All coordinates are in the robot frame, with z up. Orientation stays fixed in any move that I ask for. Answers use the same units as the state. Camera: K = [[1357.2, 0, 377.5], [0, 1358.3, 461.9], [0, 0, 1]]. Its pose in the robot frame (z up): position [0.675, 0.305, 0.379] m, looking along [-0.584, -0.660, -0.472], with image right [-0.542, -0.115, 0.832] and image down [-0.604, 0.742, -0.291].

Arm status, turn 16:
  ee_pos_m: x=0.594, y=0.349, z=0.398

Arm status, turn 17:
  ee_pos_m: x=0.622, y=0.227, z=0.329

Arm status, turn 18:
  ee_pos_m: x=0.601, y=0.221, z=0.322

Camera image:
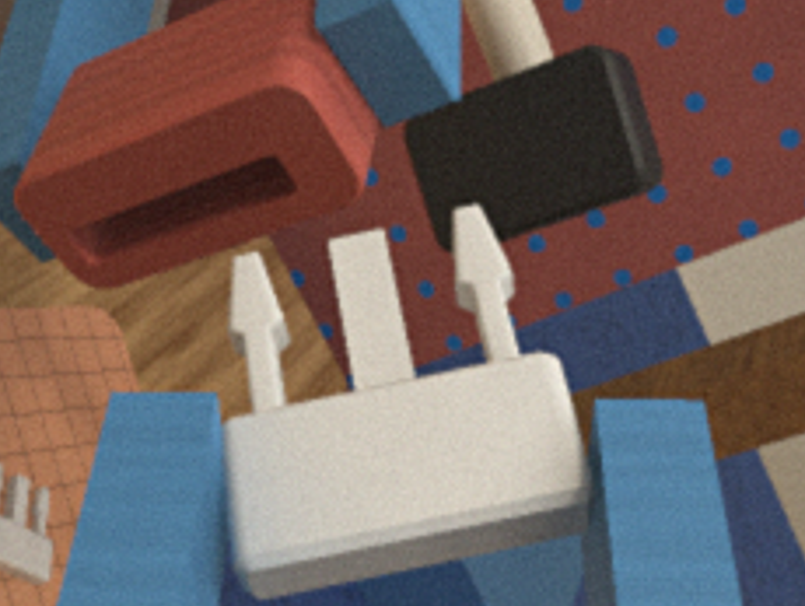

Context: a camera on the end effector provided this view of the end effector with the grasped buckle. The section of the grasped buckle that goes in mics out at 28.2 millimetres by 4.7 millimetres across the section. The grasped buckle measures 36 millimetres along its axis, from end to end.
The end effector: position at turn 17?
x=0.622, y=0.227, z=0.329
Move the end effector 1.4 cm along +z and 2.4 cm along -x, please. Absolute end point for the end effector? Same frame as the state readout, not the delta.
x=0.577, y=0.221, z=0.336
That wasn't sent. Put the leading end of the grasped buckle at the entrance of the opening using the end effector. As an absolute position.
x=0.607, y=0.209, z=0.300
